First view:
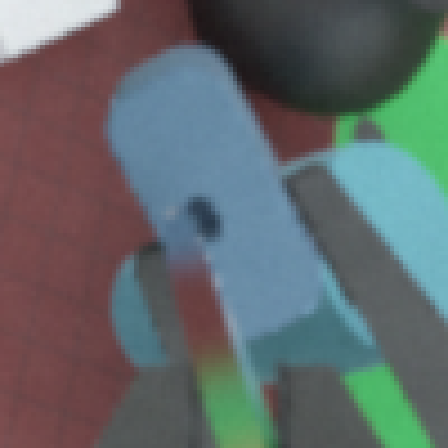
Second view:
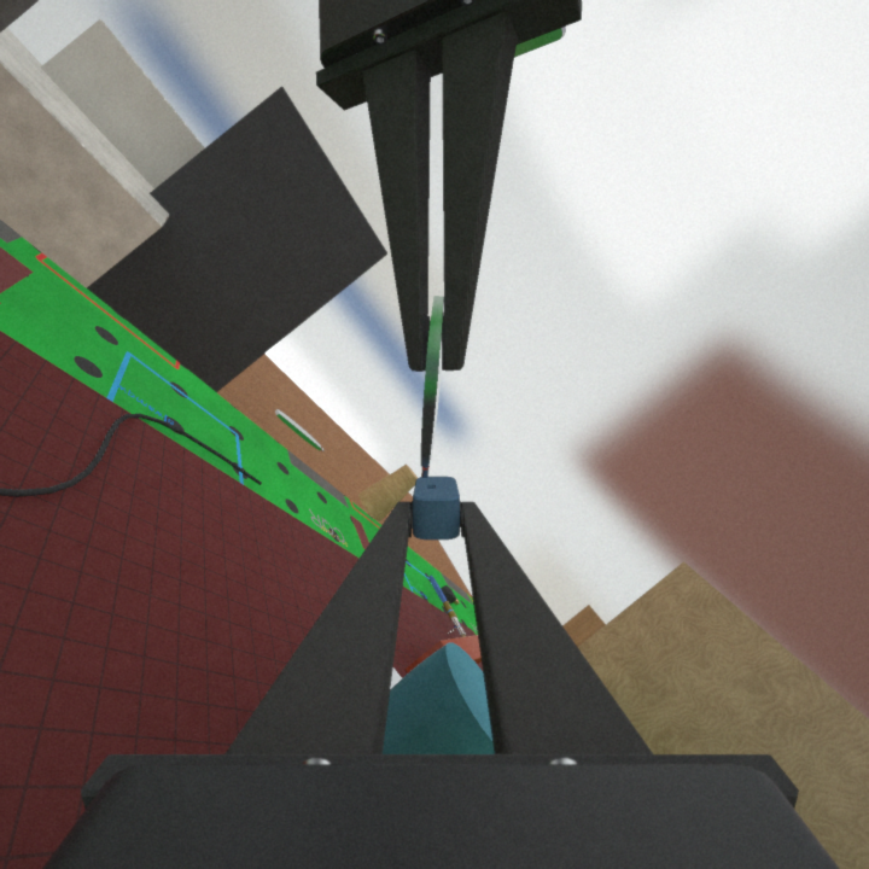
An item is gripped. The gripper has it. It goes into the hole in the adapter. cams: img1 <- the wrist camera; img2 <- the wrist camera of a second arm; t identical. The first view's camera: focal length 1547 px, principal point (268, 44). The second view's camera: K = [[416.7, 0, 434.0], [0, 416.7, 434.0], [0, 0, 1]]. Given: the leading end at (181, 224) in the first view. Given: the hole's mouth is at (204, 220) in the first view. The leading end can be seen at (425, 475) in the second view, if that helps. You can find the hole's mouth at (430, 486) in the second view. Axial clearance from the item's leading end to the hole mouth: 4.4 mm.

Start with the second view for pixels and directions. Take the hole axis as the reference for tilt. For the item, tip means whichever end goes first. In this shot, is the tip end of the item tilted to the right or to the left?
It's tilted to the left.

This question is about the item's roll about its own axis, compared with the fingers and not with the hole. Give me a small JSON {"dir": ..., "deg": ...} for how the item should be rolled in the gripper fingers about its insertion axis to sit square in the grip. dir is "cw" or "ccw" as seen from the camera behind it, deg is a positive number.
{"dir": "cw", "deg": 21.1}

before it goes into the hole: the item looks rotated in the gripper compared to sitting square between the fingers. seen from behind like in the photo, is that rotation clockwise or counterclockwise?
counterclockwise

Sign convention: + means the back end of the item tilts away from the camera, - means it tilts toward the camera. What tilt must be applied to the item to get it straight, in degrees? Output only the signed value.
+9.6

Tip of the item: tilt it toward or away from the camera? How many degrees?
Toward, 9.6°

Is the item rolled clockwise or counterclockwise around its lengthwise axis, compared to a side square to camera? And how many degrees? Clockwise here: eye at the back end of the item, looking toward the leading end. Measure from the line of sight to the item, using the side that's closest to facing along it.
Can't tell exactly from this view: somewhere between 26.0 deg clockwise and 14.0 deg counterclockwise. A closer look or another angle would help.

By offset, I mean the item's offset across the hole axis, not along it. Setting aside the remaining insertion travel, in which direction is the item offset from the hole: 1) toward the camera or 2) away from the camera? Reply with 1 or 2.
2

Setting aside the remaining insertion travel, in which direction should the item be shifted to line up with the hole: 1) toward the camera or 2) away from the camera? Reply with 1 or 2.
1
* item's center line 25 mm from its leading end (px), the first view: (205, 304)
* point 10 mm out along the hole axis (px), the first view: (202, 241)
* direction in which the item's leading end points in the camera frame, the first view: [-0.17, -0.29, 0.94]
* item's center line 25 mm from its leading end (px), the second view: (429, 419)
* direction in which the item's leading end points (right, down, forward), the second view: [-0.08, 0.96, 0.28]
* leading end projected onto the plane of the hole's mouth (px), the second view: (425, 485)
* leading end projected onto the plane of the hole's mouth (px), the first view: (182, 215)
